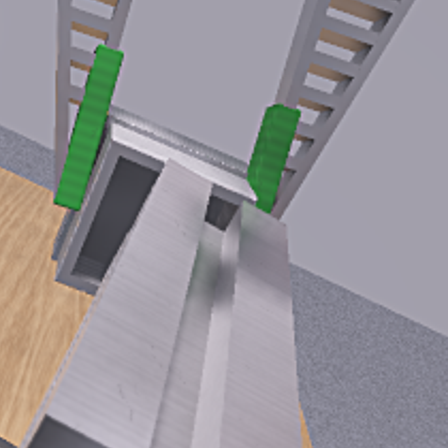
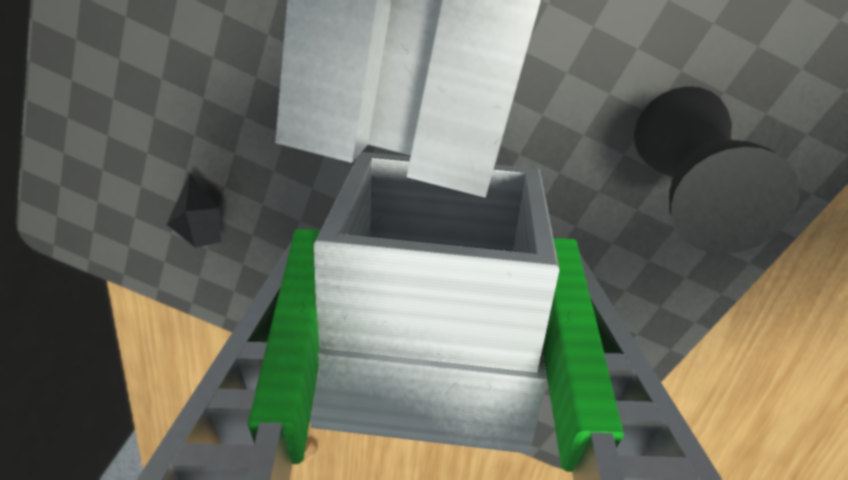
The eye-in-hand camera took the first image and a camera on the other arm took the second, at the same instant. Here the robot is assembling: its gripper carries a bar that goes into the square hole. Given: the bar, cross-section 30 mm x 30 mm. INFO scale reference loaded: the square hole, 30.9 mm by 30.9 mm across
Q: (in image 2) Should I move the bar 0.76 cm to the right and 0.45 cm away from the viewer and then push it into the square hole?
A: No. Swing the bar's rear end 8° to the left, pivoting on its leading end. Roll it 5° anticlockwise, as seen from its rear end. Then make that move, and push it straight in.
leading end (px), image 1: x=194, y=248
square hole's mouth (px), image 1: x=154, y=241
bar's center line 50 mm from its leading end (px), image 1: x=177, y=320
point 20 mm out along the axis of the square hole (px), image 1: x=157, y=265
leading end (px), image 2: x=402, y=137
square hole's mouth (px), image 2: x=443, y=199
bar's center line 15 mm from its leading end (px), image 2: x=420, y=42
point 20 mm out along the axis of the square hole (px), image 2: x=453, y=87
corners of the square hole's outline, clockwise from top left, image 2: x=371, y=158, x=525, y=172, x=537, y=254, x=338, y=233
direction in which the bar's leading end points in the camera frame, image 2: [-0.20, 0.86, 0.48]
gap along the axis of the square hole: 1.27 cm
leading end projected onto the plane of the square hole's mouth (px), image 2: x=398, y=208
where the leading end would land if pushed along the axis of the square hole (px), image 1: x=191, y=233
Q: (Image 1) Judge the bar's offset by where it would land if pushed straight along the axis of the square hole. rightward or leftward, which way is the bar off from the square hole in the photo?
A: rightward
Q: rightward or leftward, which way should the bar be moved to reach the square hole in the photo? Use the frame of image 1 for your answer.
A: leftward
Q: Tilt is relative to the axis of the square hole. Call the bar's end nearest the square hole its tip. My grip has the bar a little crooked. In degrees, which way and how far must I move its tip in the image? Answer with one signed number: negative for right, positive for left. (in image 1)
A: 8°
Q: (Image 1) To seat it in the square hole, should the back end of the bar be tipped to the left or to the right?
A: right
